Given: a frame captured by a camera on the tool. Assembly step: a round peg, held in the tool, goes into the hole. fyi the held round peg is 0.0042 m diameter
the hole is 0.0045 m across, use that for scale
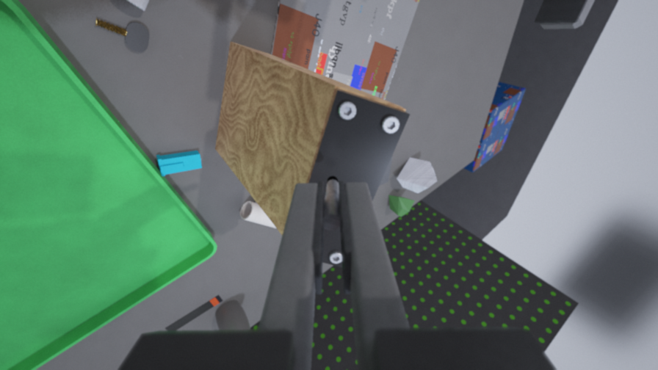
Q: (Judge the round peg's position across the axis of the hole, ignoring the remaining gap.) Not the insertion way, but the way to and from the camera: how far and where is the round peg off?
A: 4 mm too close to the camera
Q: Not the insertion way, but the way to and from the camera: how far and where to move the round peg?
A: 4 mm farther from the camera
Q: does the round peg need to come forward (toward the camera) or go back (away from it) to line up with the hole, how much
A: back, 4 mm
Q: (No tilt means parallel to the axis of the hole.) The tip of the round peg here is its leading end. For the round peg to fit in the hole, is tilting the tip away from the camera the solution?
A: No
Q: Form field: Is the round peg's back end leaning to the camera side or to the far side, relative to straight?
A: The back end leans 10° to the camera side.
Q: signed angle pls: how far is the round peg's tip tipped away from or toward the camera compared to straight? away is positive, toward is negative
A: +10°
